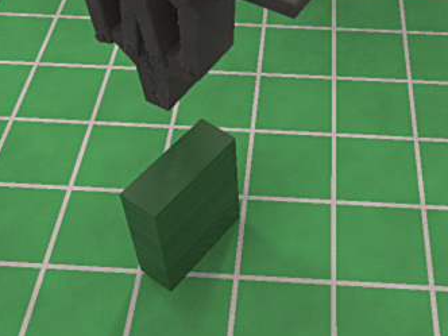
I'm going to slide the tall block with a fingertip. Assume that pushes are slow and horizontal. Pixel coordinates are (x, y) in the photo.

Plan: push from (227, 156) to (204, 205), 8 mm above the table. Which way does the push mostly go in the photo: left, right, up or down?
down

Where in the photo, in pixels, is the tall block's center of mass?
(186, 206)

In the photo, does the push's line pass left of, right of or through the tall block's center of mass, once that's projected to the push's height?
Through it

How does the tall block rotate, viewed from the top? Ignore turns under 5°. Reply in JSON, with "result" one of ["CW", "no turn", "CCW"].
{"result": "no turn"}
